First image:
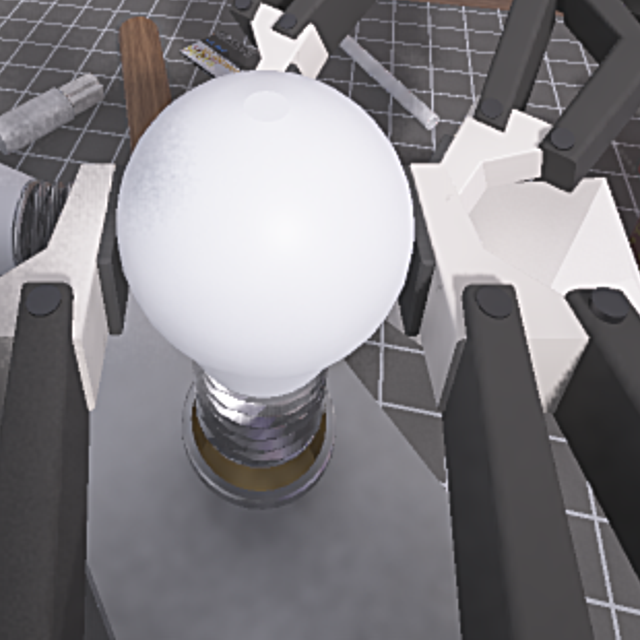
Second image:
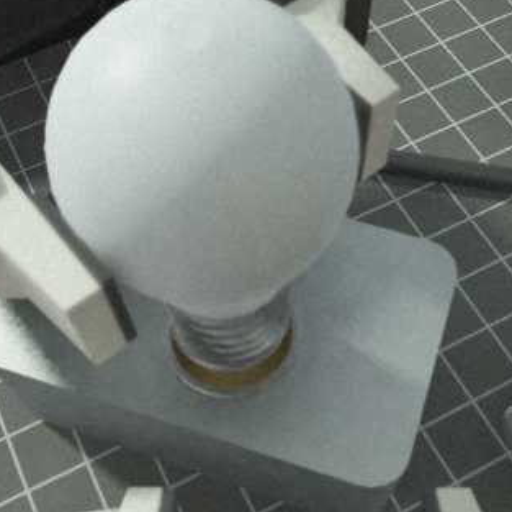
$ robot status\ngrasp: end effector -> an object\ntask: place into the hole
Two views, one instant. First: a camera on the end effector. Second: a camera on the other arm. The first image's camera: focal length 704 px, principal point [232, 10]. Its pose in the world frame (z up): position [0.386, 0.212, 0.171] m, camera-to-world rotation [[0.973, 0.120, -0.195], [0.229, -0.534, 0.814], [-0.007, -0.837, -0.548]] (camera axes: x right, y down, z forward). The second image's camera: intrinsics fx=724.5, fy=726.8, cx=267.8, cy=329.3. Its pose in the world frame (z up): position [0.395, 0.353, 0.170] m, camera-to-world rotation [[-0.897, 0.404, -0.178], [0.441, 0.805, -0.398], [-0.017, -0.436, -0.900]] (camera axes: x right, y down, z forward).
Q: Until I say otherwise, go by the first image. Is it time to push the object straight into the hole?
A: Yes. It's lined up and straight, so push it straight in.
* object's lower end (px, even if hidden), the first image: [258, 401]
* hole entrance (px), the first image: [258, 415]
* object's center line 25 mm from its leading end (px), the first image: [260, 327]
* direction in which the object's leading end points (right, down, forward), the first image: [0.01, 0.84, 0.55]
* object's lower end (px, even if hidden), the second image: [229, 319]
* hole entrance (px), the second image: [231, 331]
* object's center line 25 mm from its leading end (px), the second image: [220, 258]
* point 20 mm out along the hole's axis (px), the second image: [225, 287]
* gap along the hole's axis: 5.7 mm
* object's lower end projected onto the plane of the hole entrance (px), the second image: [231, 330]
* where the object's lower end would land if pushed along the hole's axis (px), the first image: [258, 416]
